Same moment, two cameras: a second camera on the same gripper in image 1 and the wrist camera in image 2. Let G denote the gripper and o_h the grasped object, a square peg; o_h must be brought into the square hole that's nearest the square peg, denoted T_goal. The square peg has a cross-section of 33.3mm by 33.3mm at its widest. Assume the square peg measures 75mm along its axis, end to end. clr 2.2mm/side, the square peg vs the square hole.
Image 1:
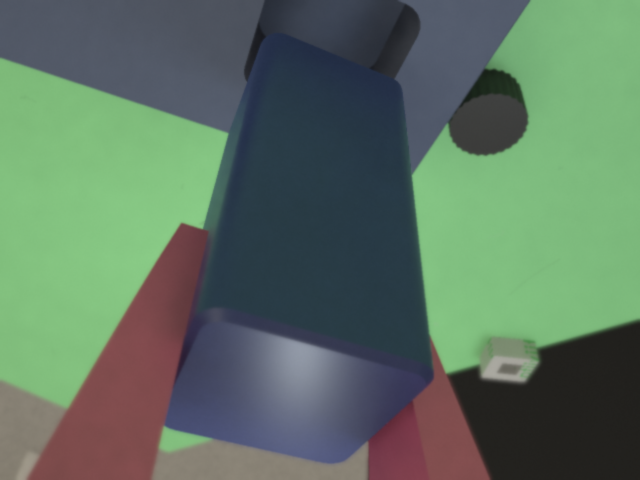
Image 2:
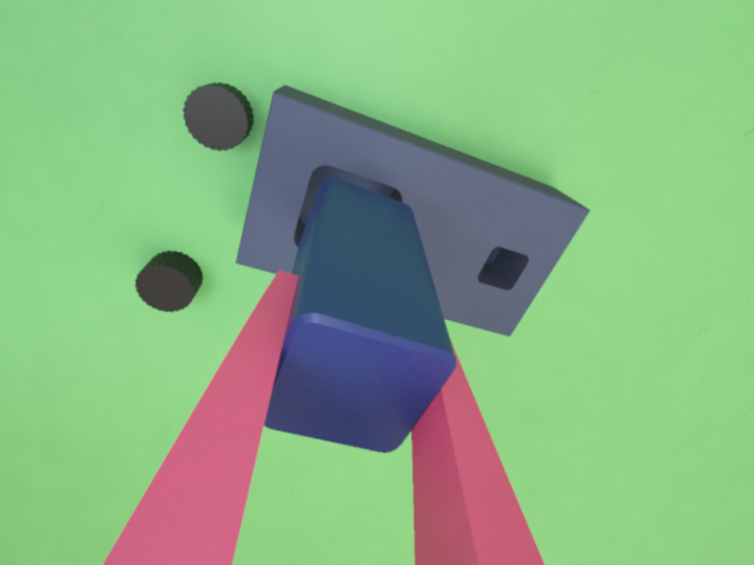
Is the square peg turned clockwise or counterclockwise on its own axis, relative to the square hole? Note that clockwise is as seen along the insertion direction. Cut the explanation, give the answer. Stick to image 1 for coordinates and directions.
Clockwise
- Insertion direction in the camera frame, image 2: [-0.08, -0.49, 0.87]
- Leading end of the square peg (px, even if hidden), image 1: (311, 114)
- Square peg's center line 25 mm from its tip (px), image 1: (305, 182)
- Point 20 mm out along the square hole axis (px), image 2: (348, 240)
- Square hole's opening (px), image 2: (347, 220)

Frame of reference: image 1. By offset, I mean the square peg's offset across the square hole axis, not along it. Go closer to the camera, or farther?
Closer.

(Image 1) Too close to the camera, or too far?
Too far.
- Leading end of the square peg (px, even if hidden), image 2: (354, 231)
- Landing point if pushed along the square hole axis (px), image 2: (352, 211)
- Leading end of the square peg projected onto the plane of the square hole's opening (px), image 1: (319, 65)

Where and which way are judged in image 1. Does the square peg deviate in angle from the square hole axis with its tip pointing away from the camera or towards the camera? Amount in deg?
3.9 degrees away

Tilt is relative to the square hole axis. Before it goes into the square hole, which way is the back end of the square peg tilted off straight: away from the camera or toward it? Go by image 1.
The back end is tilted 3.9° toward the camera.

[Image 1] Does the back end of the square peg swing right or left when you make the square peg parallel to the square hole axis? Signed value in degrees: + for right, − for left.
-1.6
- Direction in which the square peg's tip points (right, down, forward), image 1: [0.04, -0.71, 0.70]
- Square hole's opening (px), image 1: (328, 52)

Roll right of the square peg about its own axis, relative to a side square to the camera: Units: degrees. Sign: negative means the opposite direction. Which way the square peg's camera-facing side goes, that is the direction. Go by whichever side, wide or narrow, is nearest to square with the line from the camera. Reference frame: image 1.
17.3
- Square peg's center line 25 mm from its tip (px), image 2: (354, 268)
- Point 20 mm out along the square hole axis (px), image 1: (322, 98)

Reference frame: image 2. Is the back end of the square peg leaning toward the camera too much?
No

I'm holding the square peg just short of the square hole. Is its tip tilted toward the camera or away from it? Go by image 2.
Toward the camera.
